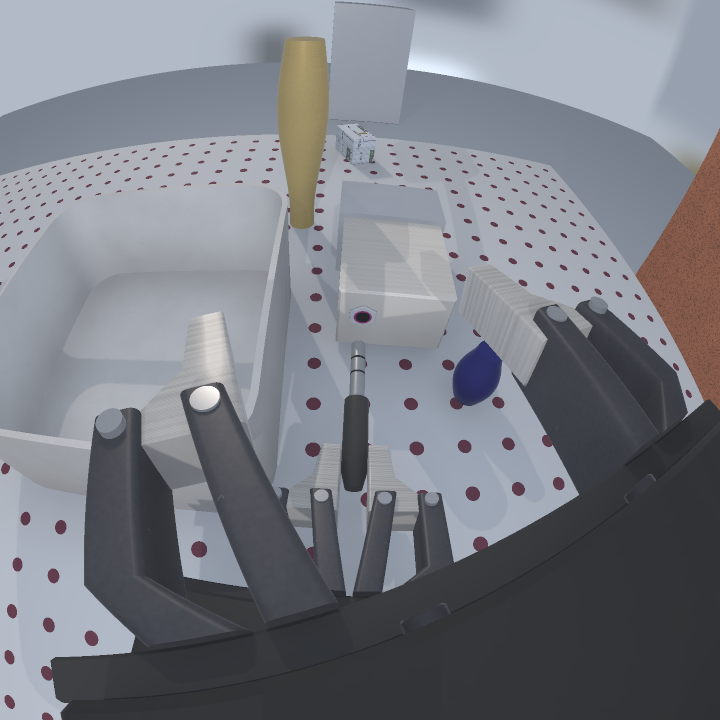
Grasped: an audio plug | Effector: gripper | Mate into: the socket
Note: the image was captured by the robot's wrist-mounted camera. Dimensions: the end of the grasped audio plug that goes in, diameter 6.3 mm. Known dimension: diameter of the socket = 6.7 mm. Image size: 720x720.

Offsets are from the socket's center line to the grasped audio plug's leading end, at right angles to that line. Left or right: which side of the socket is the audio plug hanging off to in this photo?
left

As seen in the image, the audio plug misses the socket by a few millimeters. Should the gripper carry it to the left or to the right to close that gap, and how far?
To the right, 1.6 mm

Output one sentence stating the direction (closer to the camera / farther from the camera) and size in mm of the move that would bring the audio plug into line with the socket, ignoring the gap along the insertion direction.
Move it 5.0 mm closer to the camera.
